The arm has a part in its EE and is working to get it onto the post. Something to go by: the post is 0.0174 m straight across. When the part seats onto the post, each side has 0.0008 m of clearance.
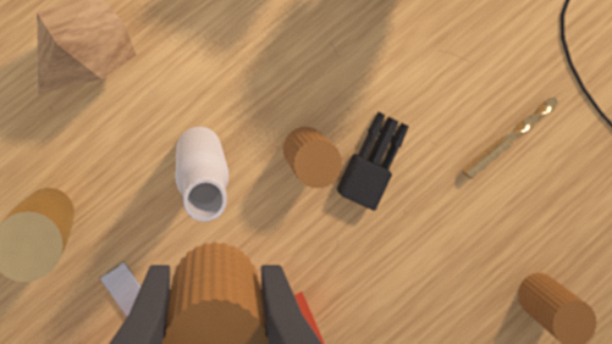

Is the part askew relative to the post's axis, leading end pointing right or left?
Right
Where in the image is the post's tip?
(205, 200)
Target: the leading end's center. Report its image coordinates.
(215, 285)
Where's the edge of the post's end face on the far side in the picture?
(207, 221)
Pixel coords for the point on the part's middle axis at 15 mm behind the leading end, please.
(215, 322)
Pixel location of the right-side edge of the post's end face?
(226, 197)
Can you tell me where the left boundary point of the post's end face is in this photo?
(183, 203)
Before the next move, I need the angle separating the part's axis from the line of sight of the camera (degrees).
31
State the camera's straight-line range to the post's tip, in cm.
20.1 cm
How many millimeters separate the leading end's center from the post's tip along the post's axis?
55.5 mm
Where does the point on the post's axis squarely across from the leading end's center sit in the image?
(215, 283)
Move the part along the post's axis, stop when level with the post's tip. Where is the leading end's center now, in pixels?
(205, 201)
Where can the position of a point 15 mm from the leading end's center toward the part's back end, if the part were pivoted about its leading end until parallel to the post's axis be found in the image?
(220, 322)
